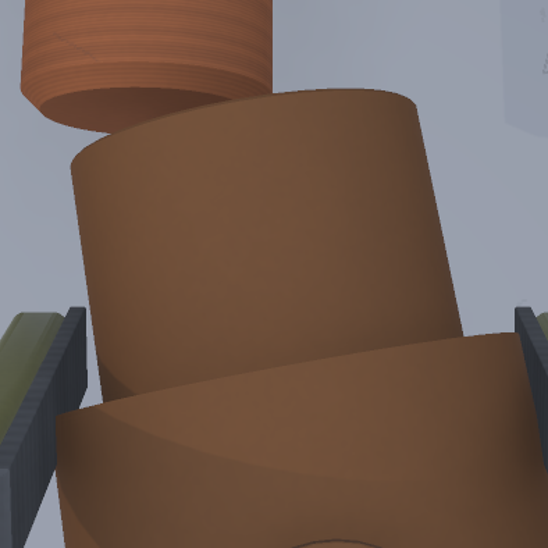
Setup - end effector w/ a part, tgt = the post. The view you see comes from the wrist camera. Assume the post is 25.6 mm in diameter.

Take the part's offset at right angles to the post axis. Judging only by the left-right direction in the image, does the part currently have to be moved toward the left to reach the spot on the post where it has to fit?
Yes
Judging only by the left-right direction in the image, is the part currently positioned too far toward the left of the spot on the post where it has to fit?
No
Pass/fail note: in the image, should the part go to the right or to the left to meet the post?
To the left
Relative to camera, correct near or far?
Far
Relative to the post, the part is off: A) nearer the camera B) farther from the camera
A
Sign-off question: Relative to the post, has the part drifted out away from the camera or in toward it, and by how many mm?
In toward the camera, 10.8 mm
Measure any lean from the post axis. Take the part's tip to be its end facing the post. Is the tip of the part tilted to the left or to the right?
The tip is tilted to the left.
